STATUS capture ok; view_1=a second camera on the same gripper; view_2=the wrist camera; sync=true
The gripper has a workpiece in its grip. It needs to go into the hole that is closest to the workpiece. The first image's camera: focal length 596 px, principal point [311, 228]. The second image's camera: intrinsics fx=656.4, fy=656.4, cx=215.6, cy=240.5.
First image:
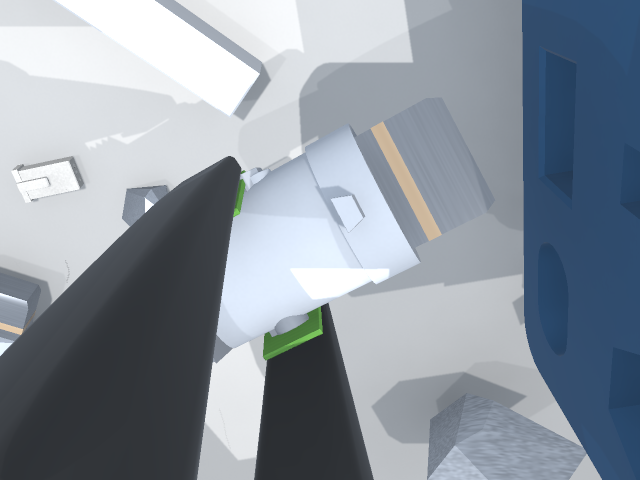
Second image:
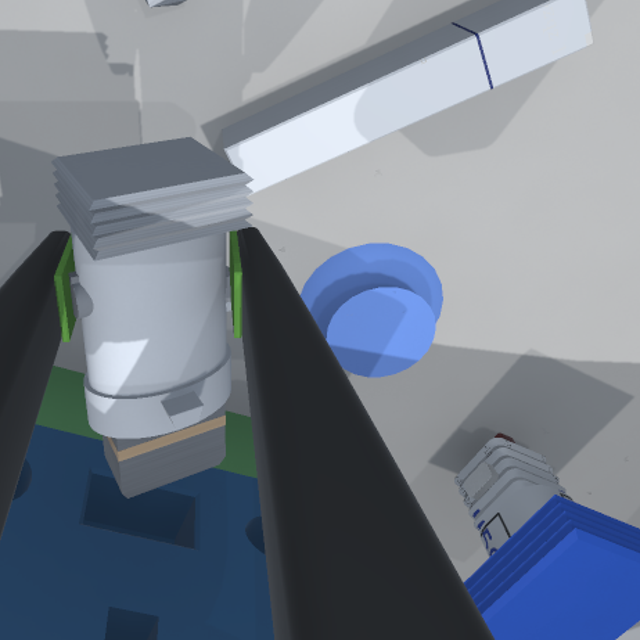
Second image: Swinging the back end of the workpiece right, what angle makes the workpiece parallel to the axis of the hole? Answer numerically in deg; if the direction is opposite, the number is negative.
20

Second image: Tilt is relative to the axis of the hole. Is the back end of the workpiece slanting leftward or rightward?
It slants leftward.

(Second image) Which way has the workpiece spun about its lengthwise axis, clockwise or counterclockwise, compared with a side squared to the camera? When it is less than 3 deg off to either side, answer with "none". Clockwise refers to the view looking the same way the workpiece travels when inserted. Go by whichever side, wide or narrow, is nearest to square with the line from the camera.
counterclockwise

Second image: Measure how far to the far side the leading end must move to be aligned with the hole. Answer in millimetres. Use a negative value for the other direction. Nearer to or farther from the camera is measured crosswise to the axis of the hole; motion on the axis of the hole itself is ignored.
4

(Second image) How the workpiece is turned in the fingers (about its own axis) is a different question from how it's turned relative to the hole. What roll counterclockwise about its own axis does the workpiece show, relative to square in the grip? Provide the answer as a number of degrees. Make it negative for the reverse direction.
24

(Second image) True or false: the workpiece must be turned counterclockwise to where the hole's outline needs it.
False

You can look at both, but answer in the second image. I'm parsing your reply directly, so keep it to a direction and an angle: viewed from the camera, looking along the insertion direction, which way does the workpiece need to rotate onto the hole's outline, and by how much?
clockwise 24°
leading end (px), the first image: [466, 150]
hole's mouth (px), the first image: [555, 126]
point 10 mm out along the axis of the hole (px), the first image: [505, 135]
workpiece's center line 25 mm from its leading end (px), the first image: [354, 208]
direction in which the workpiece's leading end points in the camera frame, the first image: [0.87, -0.45, -0.20]
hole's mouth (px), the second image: [143, 507]
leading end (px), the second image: [165, 464]
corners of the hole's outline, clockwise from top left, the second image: [93, 470], [196, 494], [196, 546], [83, 521]
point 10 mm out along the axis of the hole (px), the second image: [155, 478]
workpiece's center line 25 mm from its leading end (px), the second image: [160, 375]
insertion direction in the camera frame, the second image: [-0.34, 0.84, 0.42]
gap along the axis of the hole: 19 mm
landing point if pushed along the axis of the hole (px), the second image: [141, 520]
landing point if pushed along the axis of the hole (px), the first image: [563, 133]
